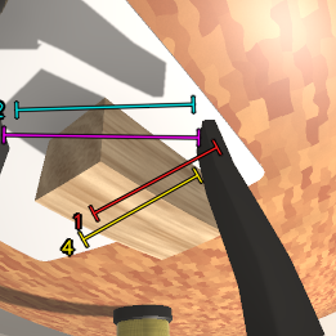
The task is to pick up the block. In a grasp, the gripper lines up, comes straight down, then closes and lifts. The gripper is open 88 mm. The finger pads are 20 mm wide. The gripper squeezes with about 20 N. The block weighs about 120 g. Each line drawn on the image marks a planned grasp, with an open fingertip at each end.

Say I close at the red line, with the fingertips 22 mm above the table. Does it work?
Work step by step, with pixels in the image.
Open fingertips: (94, 213) and (216, 147)
Way in: clear.
The fingers overlap it by 21 mm from their tips.
Width at the pads: 46 mm
Once gripped, the pads press on it head-on.
Weight: about 120 g
Center of mass: (137, 191), 2 mm horizontally from the middle of where it's gripped
The pads can hold that.
Answer: Yes
